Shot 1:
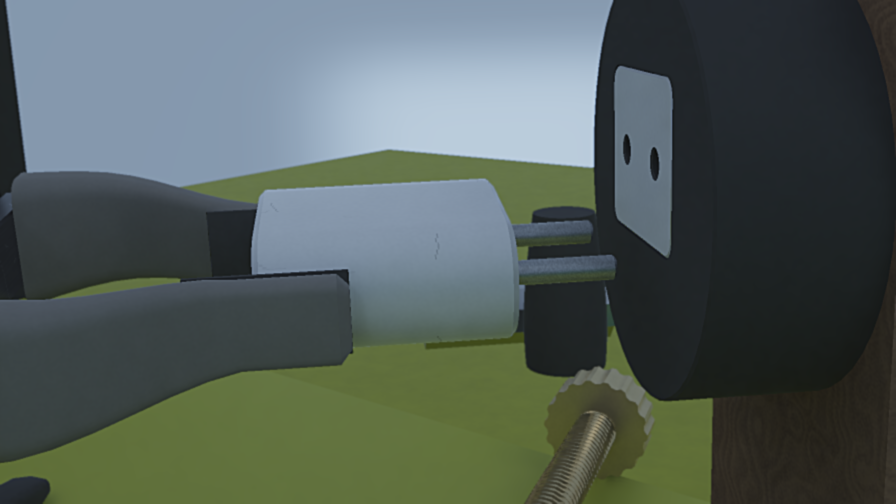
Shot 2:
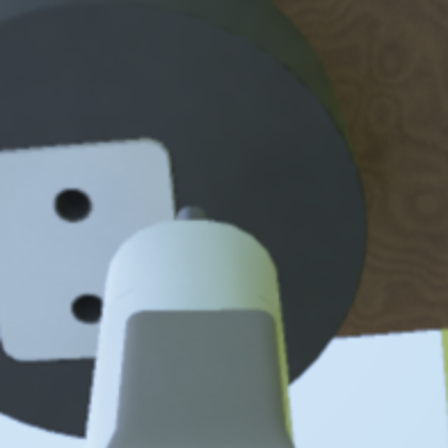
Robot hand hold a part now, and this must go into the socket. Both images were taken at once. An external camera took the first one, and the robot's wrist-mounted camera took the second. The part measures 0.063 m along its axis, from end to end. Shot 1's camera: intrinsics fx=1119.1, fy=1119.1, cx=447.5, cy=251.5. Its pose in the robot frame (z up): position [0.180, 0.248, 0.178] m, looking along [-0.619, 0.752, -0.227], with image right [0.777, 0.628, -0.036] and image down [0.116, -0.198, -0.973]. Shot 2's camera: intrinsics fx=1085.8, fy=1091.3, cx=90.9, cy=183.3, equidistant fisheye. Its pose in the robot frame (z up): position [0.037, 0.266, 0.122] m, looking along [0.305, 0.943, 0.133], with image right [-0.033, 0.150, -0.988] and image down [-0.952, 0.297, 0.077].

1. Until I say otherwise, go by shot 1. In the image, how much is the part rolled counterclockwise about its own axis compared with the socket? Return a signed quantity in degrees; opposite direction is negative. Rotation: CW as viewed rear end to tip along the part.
-8

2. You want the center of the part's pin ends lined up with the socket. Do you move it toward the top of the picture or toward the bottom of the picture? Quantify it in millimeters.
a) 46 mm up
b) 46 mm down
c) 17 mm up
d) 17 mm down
c

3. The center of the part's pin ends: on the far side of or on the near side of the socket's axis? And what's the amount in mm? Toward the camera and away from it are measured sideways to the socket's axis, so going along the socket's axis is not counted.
Far side, 3 mm

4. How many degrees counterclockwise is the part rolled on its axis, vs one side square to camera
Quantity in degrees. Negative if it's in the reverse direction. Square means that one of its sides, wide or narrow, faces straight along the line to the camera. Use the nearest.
-21

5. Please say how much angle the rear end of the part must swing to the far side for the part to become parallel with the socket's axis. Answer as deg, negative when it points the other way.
0
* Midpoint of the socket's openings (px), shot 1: (640, 156)
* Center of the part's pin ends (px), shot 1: (602, 248)
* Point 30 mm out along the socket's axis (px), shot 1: (478, 164)
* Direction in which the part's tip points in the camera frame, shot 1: [0.99, -0.06, 0.09]
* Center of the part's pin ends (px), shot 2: (188, 273)
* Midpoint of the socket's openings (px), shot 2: (81, 258)
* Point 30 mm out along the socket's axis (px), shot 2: (60, 377)
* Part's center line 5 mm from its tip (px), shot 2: (188, 292)
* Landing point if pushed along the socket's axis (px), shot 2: (189, 248)
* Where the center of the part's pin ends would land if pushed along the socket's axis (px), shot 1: (640, 246)
